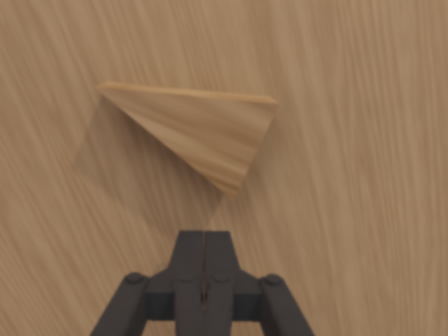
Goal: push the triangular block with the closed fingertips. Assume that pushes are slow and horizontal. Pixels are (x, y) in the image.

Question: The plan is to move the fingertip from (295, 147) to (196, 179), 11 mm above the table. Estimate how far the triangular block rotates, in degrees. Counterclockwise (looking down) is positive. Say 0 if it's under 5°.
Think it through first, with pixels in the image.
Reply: In the image, it goes mostly left.
The center of mass is at (204, 127).
The push's line passes below the center of mass.
Pushing left, below the center of mass, turns it clockwise.
Answer: -38
